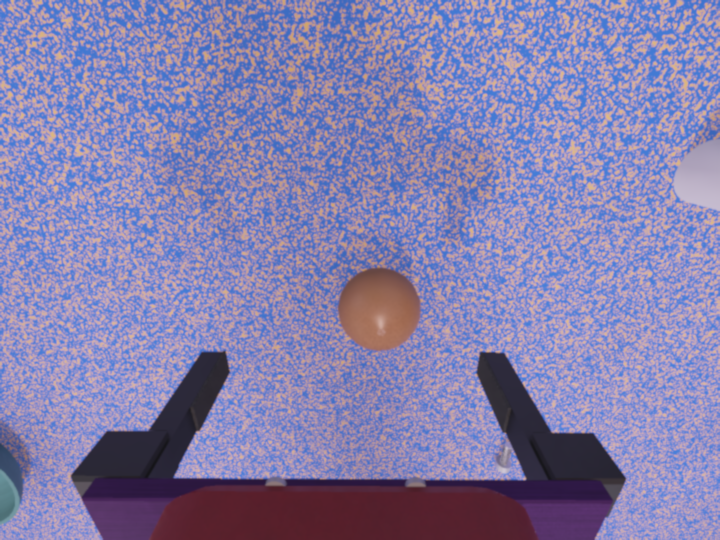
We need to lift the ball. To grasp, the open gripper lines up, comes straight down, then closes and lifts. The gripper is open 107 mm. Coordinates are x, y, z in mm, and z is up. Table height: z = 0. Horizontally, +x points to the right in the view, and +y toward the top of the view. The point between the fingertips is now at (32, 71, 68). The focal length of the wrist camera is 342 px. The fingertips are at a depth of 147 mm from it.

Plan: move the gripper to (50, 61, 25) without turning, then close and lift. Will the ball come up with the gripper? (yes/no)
yes

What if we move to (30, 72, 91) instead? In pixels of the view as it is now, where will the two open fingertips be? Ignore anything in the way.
(199, 402) and (492, 403)

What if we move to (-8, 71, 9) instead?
(197, 295) and (379, 295)

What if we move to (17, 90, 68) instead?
(185, 324) and (449, 324)
